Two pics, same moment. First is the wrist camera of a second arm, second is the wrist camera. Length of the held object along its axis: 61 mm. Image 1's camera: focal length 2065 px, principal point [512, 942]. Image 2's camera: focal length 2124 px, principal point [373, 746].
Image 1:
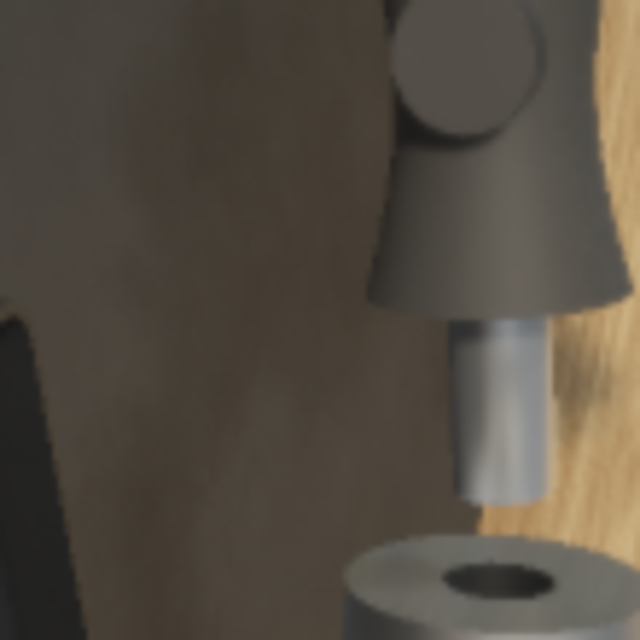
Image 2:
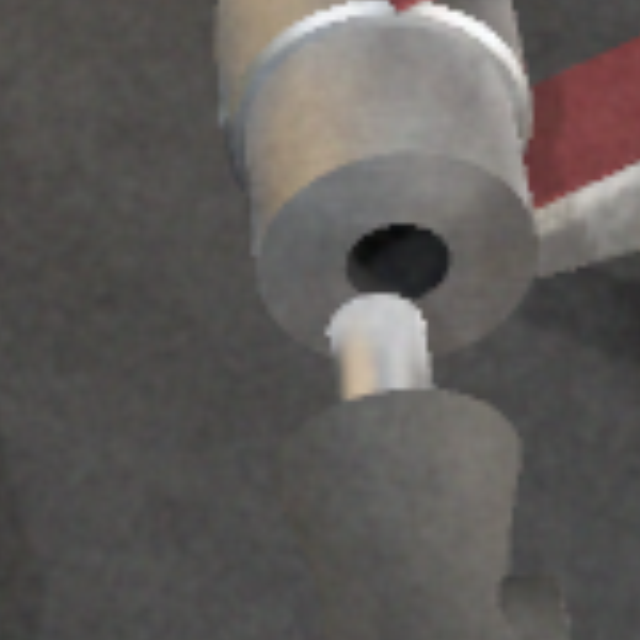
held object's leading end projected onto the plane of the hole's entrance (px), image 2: [368, 270]
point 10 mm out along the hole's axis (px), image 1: [507, 428]
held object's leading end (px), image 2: [375, 324]
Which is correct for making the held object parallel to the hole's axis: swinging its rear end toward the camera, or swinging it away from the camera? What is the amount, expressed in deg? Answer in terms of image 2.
toward, 4 degrees
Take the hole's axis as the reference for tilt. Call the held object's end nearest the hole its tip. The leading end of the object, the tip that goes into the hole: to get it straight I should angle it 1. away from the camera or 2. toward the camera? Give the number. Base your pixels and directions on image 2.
1
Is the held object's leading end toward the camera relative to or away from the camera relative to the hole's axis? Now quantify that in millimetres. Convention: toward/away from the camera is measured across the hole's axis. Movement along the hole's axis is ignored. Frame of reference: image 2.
away, 0.2 mm
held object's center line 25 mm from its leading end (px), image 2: [420, 623]
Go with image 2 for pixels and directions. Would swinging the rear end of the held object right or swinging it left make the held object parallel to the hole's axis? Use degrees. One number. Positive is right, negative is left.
-1
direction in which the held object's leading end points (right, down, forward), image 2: [-0.11, -0.86, 0.49]
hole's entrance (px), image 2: [397, 264]
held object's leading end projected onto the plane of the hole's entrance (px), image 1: [500, 570]
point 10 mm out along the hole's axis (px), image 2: [412, 366]
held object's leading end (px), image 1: [504, 490]
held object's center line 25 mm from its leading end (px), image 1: [494, 76]
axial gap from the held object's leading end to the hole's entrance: 5.4 mm
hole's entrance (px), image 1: [499, 581]
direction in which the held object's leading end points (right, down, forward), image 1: [0.02, 0.88, 0.48]
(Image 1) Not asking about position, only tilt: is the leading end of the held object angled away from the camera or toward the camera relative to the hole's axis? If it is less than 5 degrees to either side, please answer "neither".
neither
